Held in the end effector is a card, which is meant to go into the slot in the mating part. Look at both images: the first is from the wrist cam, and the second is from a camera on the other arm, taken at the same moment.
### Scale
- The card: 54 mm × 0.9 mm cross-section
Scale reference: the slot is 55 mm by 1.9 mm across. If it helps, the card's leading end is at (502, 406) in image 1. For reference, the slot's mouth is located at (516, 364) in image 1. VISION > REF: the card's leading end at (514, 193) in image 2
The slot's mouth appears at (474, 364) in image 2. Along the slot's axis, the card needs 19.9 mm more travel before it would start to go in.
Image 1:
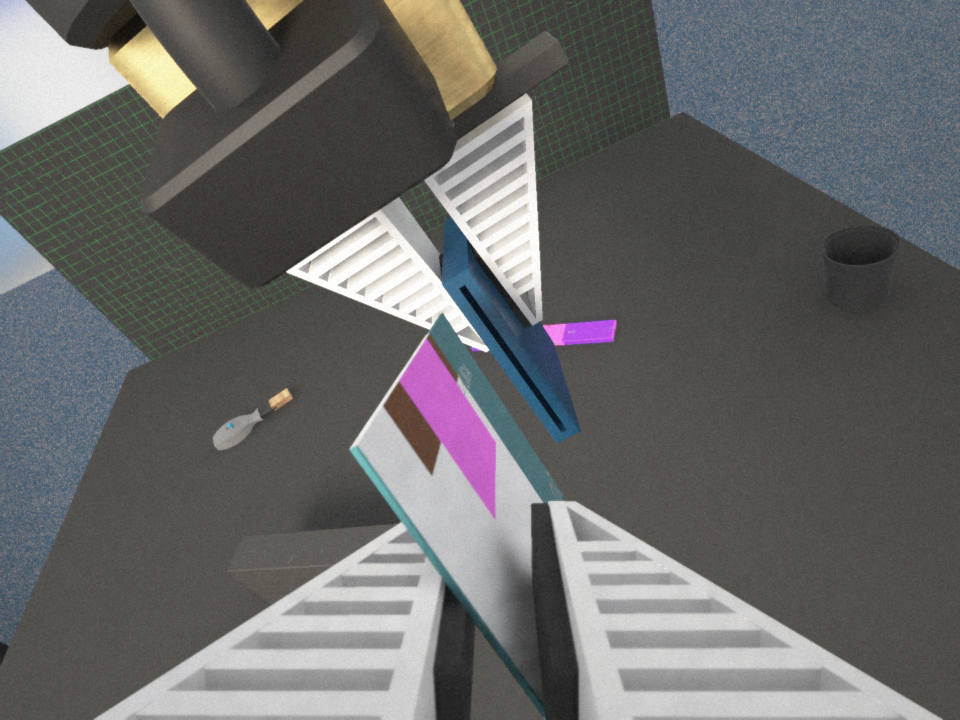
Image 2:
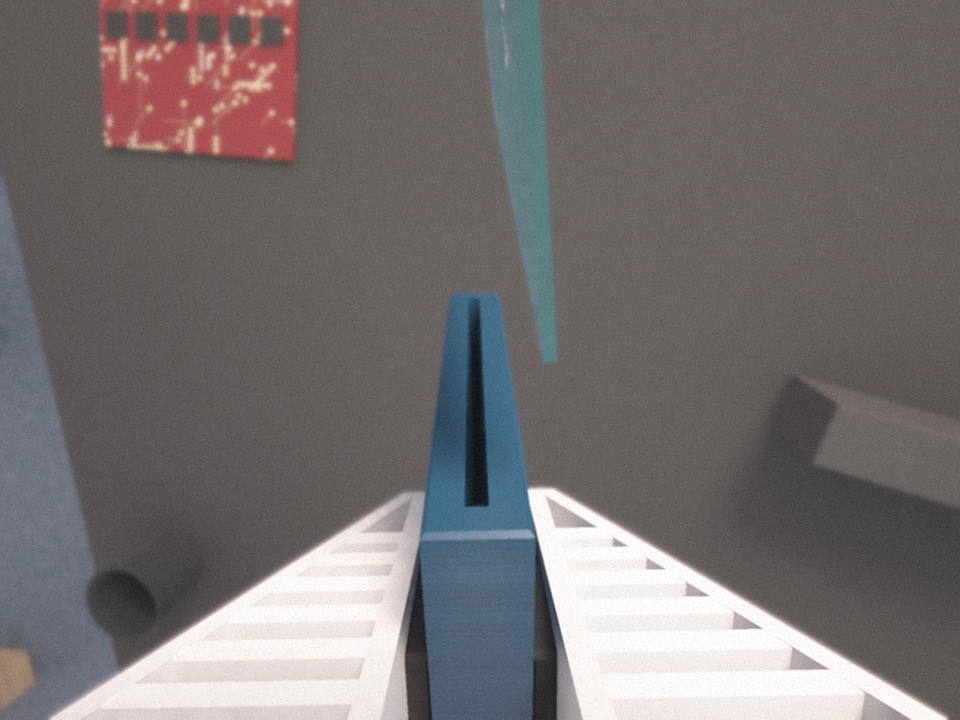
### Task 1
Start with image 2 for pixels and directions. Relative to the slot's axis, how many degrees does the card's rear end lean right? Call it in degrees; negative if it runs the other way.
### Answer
-5.6
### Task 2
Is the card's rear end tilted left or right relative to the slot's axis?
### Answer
left
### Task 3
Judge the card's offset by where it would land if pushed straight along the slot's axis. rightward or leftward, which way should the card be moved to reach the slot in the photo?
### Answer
leftward
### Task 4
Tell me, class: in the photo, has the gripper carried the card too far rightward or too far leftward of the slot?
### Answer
It has carried it too far rightward.
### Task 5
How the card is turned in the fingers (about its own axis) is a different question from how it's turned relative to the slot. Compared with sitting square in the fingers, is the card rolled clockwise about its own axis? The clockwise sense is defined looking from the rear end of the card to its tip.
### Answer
no
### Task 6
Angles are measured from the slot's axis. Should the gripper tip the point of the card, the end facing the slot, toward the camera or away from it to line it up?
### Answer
Toward the camera
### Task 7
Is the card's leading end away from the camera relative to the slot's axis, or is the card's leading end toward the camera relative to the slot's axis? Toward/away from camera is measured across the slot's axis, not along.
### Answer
toward
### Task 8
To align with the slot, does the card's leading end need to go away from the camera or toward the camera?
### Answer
away
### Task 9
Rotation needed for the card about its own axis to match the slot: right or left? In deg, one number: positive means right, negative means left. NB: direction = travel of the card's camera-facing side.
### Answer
-0.4
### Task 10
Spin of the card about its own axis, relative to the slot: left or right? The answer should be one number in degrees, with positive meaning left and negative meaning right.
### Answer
-0.4
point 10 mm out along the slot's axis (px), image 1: (520, 384)
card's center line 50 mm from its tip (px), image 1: (505, 499)
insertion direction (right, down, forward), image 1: [-0.03, -0.50, 0.87]
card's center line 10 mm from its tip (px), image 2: (504, 88)
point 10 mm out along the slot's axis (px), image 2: (472, 281)
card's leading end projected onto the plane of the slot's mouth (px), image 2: (513, 373)
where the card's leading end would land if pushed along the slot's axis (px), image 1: (497, 364)
